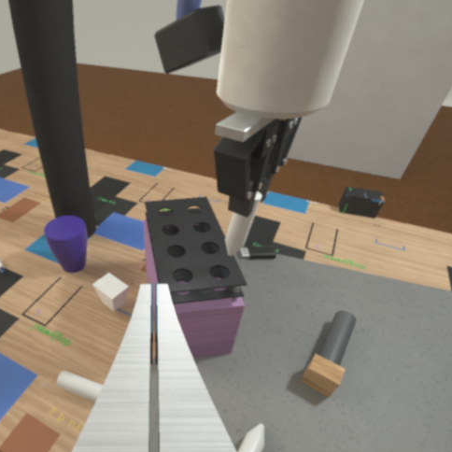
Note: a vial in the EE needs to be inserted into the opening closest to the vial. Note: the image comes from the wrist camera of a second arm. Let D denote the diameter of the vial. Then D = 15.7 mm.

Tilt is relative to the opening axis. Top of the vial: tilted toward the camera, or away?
Away
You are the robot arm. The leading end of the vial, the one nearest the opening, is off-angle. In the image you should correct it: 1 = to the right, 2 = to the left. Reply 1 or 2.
1
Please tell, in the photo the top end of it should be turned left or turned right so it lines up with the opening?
left
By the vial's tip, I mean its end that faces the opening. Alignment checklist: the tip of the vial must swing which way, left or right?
right
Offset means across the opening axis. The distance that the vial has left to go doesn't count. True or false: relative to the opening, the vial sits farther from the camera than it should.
True
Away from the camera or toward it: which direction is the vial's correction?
Toward the camera.
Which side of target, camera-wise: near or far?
Far.
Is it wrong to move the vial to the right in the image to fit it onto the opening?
Yes
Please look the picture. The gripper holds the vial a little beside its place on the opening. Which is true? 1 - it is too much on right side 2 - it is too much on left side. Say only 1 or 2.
1
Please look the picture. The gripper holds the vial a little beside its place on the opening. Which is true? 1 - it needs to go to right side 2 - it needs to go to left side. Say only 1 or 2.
2
